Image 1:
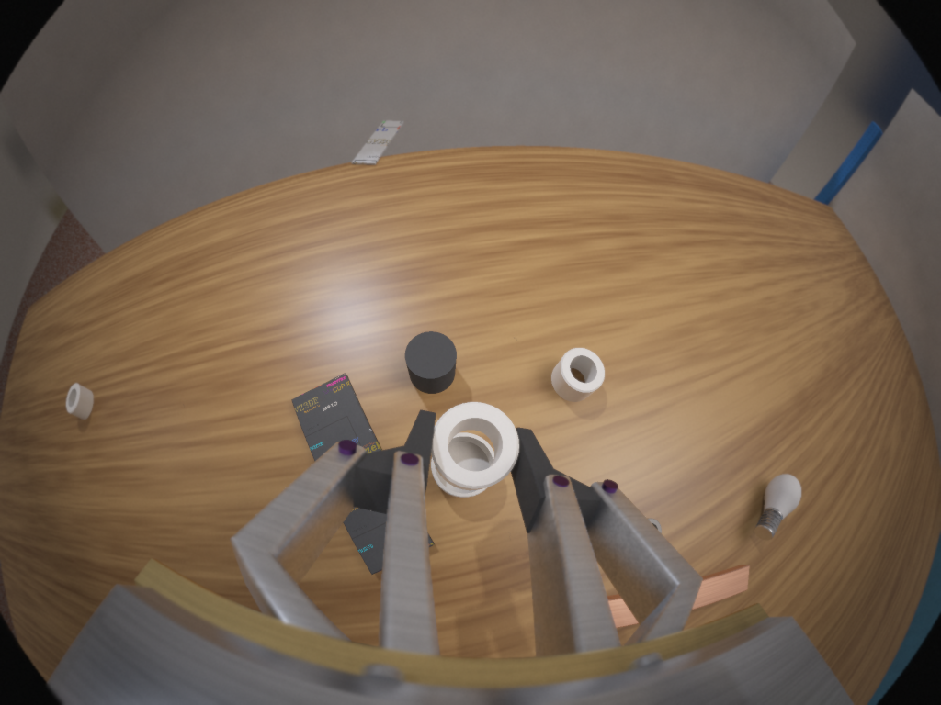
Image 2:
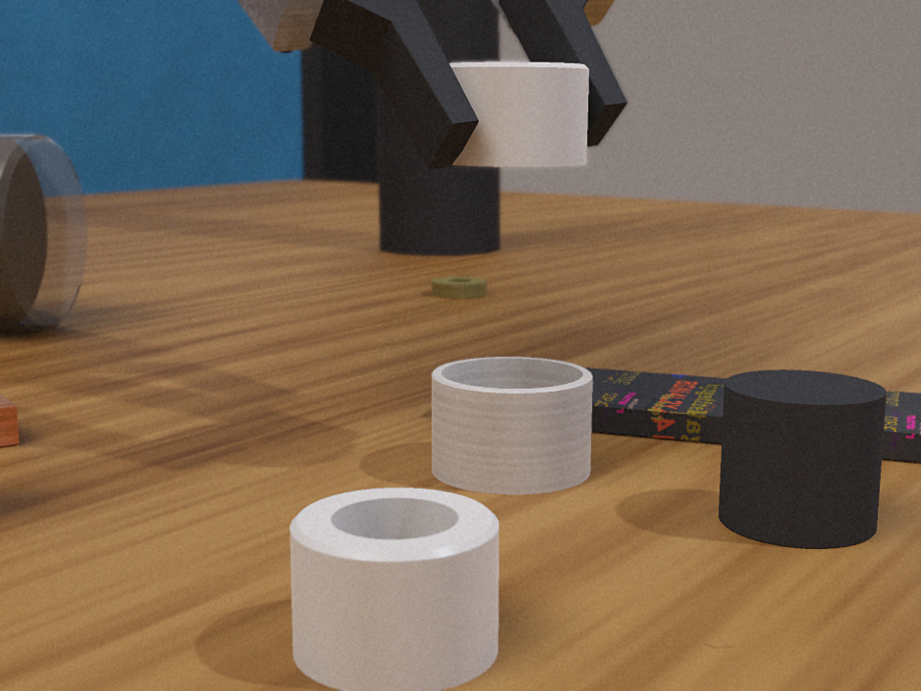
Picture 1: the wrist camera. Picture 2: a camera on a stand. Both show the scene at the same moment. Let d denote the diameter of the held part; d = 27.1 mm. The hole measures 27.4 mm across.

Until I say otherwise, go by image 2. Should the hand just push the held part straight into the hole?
Yes. It's lined up and straight, so slide it straight in.
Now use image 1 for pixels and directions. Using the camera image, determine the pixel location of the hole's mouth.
(464, 464)
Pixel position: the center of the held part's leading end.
(471, 452)
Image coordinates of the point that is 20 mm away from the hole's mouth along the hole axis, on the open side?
(467, 459)
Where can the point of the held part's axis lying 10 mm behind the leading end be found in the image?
(473, 448)
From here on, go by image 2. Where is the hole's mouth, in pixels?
(511, 372)
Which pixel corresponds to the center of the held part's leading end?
(513, 163)
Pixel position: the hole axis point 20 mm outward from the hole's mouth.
(513, 270)
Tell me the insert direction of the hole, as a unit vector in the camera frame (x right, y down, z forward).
[0.00, 0.98, 0.19]
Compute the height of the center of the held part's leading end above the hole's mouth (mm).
40.1 mm
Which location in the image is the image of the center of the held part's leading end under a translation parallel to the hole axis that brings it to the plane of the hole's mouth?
(511, 372)
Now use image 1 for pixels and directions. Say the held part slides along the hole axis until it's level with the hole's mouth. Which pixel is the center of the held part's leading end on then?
(464, 464)
